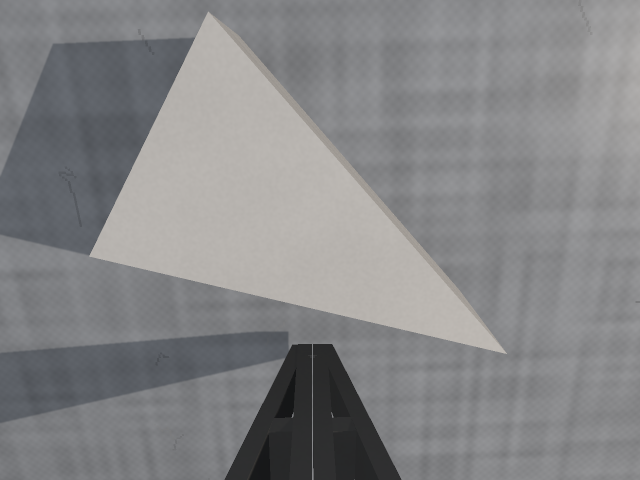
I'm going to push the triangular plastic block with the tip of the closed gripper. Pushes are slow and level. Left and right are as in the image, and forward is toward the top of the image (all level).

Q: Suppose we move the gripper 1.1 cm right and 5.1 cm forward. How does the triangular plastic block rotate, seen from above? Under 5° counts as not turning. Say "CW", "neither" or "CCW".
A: CCW
